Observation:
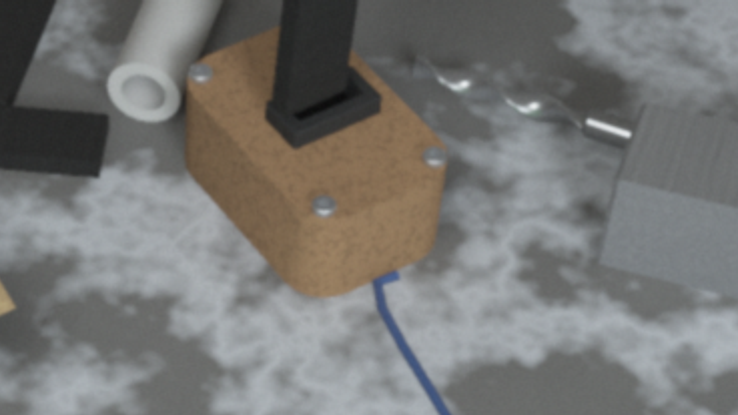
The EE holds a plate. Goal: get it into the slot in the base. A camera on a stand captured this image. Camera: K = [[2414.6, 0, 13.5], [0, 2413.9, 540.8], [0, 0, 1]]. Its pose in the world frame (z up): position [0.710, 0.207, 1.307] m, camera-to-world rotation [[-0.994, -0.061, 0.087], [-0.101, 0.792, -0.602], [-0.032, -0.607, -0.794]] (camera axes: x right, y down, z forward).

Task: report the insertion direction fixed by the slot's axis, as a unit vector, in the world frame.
[0.00, 0.00, -1.00]
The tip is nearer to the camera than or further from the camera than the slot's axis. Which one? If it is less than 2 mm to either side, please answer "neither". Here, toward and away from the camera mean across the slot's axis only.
Nearer
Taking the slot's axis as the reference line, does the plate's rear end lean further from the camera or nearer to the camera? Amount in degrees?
Nearer, 2°
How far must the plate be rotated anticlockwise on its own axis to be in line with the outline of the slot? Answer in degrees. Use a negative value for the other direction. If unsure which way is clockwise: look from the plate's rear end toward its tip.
-2
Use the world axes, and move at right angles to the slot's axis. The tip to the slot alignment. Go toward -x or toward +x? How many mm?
-x, 4.0 mm
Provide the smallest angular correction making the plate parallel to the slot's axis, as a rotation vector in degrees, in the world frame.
[2, 2, 0]
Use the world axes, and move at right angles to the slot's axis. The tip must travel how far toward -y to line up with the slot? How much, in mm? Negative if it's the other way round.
+2.7
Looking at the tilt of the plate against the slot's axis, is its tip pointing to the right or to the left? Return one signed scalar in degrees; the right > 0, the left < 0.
-2
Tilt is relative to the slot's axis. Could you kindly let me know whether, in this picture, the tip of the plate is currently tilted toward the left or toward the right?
The tip is tilted toward the left.
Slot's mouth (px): (323, 98)
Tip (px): (308, 97)
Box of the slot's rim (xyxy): [282, 76, 364, 121]
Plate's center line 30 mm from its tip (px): (320, 2)
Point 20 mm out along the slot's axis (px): (329, 35)
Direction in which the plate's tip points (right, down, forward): [0.00, 0.58, 0.81]
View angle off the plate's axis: 46°
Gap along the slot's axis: 2.7 mm
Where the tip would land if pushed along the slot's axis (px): (307, 105)
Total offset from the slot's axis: 4.8 mm
